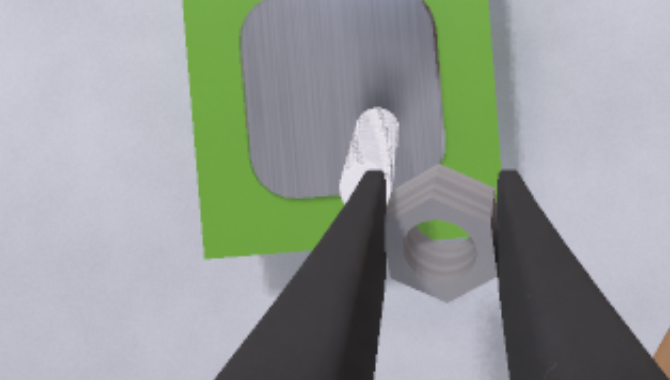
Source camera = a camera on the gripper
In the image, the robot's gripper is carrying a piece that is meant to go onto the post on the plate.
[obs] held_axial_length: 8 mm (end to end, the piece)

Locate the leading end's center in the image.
(446, 213)

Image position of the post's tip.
(365, 189)

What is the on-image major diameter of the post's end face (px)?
52 px

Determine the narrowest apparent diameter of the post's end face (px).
51 px

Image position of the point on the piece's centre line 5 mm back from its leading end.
(442, 235)

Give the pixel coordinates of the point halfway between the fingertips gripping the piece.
(441, 226)

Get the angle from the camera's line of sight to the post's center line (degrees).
20°

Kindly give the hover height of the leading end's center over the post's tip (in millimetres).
28.1 mm

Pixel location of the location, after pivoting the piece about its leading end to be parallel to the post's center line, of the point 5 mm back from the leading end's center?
(447, 226)

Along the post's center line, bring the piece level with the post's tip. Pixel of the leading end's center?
(443, 156)

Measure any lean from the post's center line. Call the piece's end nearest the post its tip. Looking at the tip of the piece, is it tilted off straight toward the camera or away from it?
Toward

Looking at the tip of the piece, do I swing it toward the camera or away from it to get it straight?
Away

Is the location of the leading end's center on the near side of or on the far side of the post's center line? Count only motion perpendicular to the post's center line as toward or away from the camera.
near side

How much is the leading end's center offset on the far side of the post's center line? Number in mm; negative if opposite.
-7.3

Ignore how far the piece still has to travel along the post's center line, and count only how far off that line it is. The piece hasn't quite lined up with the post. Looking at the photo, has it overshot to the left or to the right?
It has overshot to the right.

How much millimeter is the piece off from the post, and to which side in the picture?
13.8 mm to the right
